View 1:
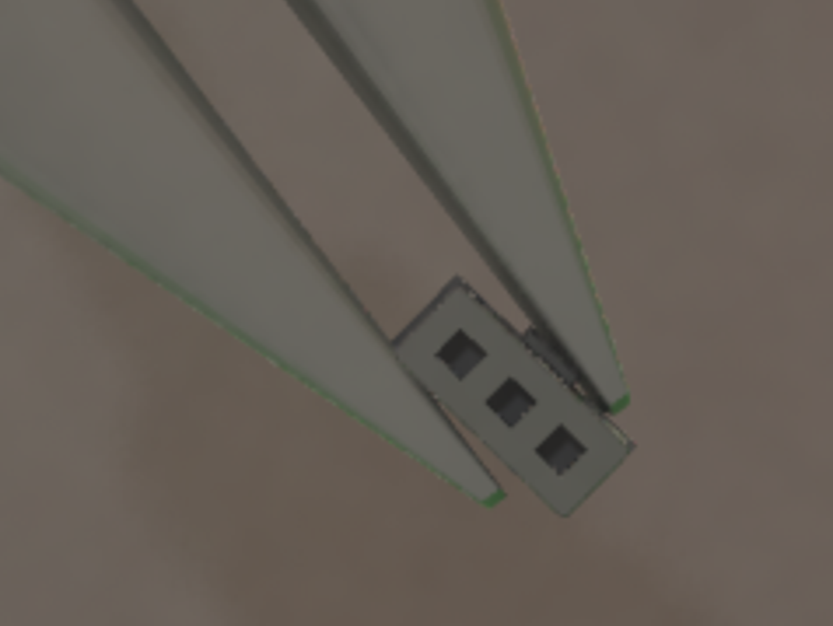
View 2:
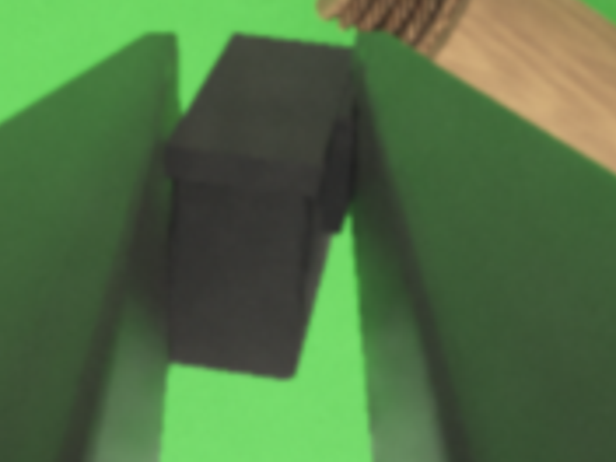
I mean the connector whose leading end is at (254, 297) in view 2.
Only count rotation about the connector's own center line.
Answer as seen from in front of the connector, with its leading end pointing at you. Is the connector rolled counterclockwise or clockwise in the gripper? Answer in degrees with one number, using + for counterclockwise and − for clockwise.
9
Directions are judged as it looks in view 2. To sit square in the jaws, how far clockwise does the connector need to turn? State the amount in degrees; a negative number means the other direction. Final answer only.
-9
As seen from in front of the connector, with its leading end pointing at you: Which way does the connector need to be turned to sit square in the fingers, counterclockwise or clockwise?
Clockwise
